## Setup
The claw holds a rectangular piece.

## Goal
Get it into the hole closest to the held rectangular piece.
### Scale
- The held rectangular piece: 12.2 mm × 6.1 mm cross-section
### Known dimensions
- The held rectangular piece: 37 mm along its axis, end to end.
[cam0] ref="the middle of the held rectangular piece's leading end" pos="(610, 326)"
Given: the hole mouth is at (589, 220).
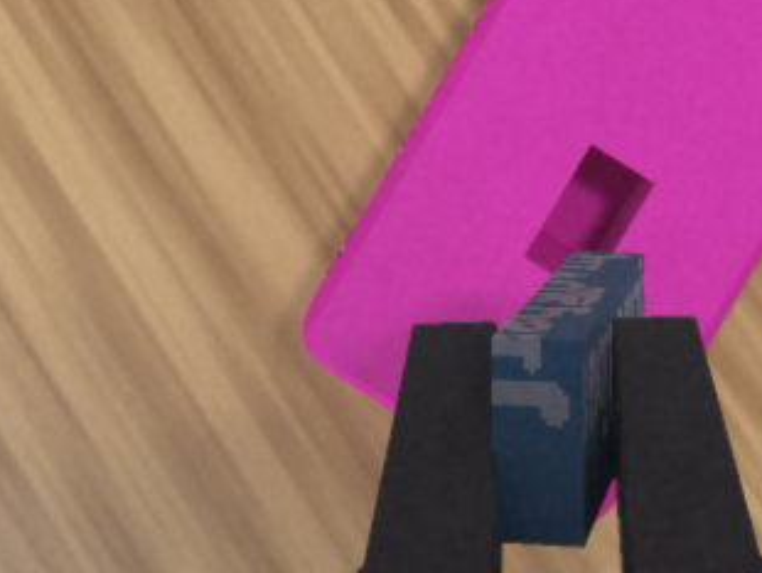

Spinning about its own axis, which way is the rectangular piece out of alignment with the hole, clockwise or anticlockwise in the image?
It's out anticlockwise.
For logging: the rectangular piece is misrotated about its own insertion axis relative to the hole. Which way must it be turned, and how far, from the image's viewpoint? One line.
clockwise 32 degrees
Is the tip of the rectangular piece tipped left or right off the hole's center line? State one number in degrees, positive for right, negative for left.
7
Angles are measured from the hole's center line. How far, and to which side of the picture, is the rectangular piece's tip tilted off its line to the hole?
7° to the right
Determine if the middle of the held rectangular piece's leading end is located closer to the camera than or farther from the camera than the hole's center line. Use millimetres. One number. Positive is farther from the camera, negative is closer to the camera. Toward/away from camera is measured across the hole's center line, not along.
0
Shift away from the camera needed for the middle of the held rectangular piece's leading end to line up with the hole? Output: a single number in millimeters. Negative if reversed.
0
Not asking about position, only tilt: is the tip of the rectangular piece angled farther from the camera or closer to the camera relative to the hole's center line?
farther
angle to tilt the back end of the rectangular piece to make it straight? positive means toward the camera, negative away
-11°
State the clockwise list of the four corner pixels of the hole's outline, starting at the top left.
(591, 143), (655, 183), (587, 297), (523, 256)
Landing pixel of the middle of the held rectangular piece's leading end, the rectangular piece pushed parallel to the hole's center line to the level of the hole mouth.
(615, 219)
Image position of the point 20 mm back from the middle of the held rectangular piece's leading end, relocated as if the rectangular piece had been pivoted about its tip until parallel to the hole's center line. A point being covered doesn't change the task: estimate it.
(605, 436)
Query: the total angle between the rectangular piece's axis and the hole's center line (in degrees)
13
